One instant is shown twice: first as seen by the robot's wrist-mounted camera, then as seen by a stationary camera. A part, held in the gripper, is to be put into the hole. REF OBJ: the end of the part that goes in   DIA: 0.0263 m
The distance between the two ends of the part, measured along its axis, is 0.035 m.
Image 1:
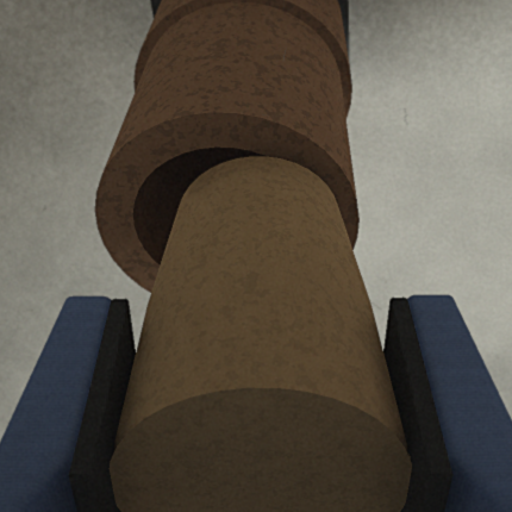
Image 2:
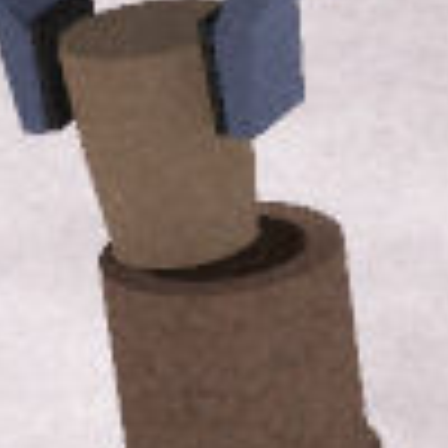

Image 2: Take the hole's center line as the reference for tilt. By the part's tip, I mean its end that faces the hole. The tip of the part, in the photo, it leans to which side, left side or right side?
right
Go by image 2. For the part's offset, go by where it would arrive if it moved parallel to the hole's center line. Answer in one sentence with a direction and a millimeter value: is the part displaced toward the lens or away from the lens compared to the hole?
It is displaced 1 mm away from the lens.
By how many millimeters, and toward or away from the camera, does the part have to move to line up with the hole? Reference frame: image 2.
1 mm toward the camera.
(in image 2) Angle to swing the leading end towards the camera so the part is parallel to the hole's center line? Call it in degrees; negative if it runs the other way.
-1
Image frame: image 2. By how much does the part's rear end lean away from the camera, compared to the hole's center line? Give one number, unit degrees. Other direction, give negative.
1
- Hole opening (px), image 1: (226, 223)
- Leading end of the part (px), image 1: (258, 221)
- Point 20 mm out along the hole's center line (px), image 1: (211, 343)
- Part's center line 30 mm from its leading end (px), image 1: (260, 433)
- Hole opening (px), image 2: (220, 247)
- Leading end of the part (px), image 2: (186, 240)
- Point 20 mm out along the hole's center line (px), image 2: (204, 126)
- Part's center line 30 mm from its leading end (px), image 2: (153, 58)
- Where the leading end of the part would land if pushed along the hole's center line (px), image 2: (187, 250)
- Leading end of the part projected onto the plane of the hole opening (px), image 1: (259, 213)
